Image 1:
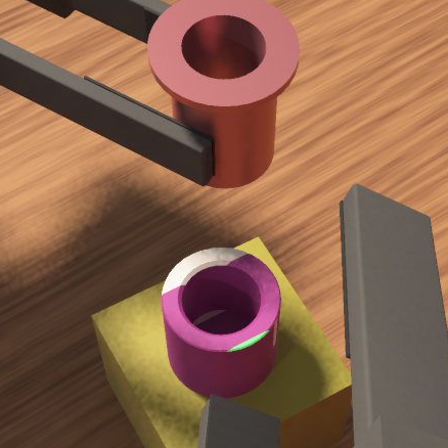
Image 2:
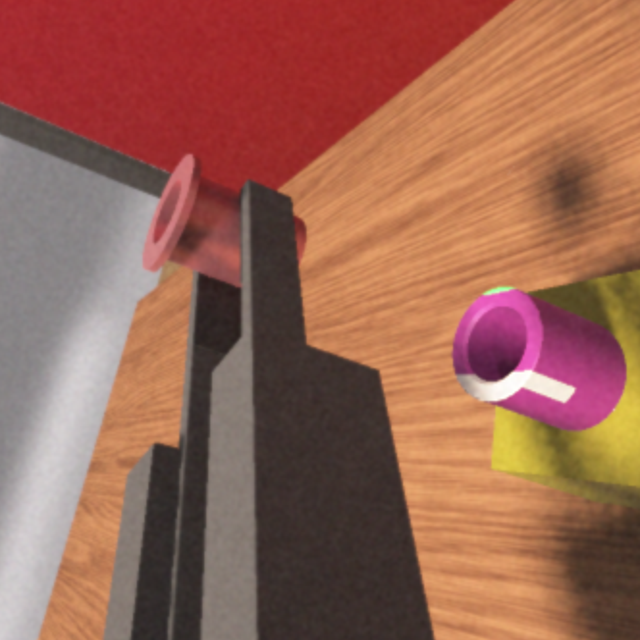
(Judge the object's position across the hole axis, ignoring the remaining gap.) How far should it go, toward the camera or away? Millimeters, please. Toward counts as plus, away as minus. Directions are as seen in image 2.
+1.3 mm
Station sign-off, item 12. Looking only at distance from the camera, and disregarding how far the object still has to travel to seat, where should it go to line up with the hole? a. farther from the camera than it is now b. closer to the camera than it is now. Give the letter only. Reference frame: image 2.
b
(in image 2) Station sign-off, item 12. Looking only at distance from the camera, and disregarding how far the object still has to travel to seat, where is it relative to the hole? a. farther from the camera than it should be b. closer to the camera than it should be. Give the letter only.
a
